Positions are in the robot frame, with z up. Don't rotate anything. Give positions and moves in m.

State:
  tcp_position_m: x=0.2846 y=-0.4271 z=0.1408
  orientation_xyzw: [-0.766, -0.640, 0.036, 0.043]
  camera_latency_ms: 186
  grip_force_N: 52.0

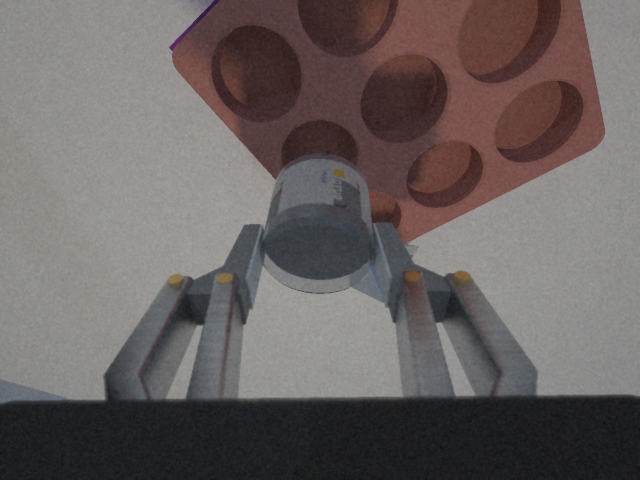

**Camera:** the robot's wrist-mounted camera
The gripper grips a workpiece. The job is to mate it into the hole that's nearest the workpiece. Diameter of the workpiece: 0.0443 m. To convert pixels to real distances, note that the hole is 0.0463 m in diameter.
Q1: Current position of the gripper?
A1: x=0.2846 y=-0.4271 z=0.1408

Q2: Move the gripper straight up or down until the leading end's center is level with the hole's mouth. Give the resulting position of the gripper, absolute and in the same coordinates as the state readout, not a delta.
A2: x=0.2846 y=-0.4271 z=0.0960

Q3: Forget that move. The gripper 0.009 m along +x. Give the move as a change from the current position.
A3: x=0.0090 y=0.0000 z=0.0000

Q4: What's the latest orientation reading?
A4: [-0.766, -0.640, 0.036, 0.043]
